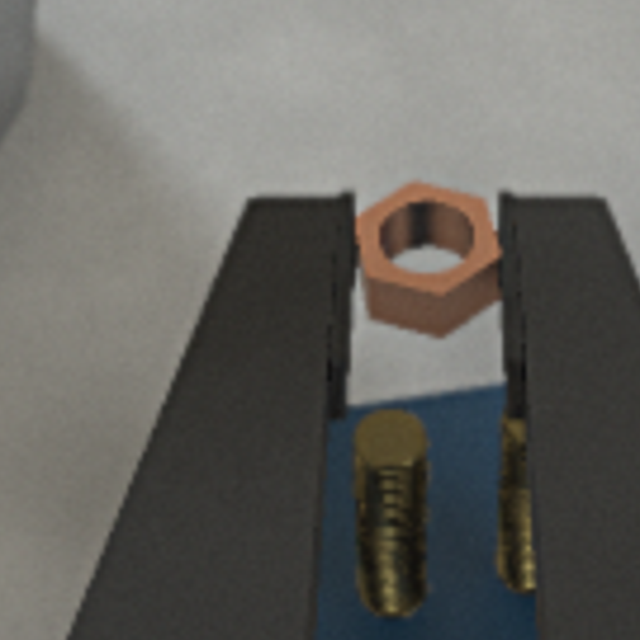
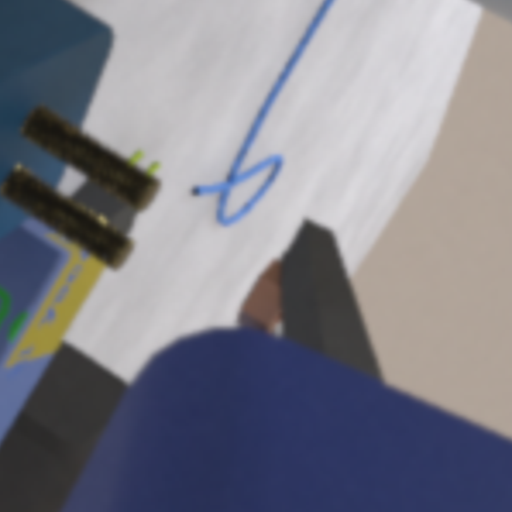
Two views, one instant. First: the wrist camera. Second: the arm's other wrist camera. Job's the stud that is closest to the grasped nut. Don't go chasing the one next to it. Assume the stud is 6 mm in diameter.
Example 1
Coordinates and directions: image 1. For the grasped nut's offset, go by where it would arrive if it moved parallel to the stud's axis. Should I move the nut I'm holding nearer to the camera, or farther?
I should move it farther.
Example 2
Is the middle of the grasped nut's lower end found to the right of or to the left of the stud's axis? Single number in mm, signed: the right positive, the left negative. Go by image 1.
+2.9
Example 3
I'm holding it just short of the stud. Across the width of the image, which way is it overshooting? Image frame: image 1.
To the right.
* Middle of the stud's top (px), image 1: [390, 437]
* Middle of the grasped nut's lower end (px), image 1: [427, 283]
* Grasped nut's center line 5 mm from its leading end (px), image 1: [426, 237]
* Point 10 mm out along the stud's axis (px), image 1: [388, 358]
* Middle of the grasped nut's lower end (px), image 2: [254, 289]
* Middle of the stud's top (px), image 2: [150, 196]
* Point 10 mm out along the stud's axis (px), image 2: [207, 233]
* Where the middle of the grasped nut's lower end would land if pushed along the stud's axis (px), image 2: [139, 214]
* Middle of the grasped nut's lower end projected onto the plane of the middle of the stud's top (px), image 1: [427, 449]
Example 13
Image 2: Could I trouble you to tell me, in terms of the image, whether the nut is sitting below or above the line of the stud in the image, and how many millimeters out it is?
Below, 3.2 mm
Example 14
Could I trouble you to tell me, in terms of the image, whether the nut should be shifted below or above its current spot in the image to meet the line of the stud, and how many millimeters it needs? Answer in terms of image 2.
Above, 3.2 mm
